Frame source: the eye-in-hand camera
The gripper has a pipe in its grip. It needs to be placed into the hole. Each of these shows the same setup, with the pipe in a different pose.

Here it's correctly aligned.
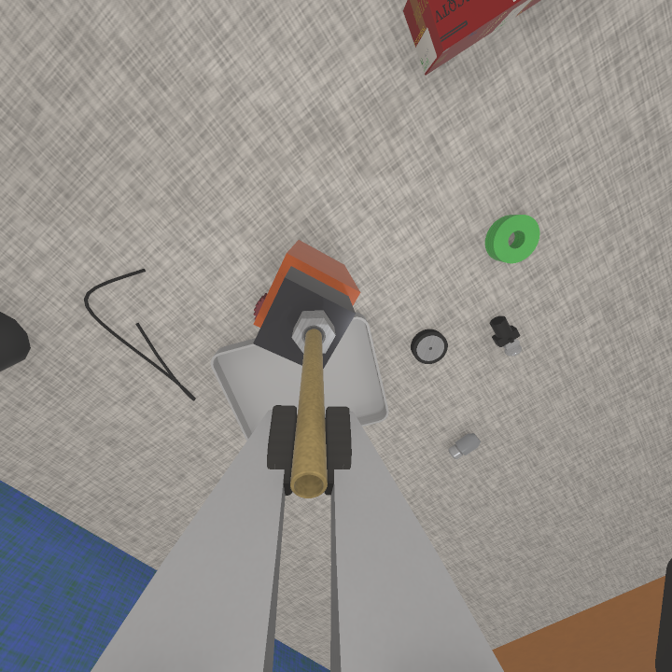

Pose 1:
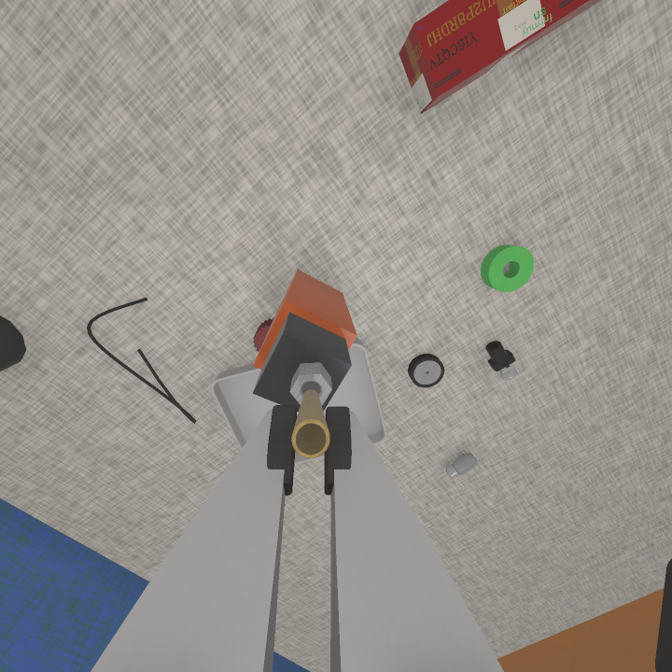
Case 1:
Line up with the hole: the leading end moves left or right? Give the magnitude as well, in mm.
0.1 mm left

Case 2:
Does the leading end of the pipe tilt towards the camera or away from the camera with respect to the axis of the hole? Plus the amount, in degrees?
27.9° away

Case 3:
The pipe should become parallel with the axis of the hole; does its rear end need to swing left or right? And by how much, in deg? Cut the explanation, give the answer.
0.2° left
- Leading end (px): (311, 397)
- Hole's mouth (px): (311, 390)
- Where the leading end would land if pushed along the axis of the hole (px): (311, 394)
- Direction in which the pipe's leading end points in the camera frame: [-0.08, 0.11, 0.99]

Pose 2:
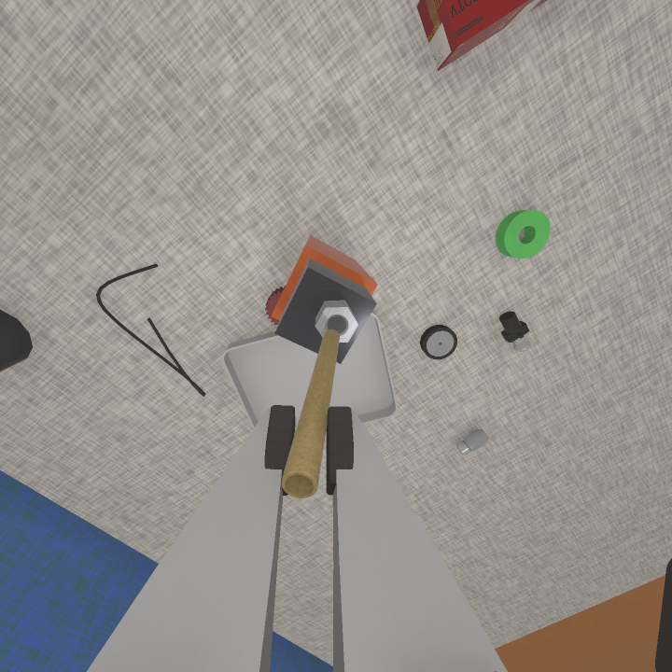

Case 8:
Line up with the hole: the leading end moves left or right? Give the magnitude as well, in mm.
3.4 mm right

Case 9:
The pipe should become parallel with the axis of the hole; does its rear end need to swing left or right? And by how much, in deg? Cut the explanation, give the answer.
7.1° right
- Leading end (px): (331, 336)
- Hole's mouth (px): (336, 325)
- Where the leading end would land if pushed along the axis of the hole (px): (331, 334)
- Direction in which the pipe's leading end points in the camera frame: [0.07, -0.37, 0.93]
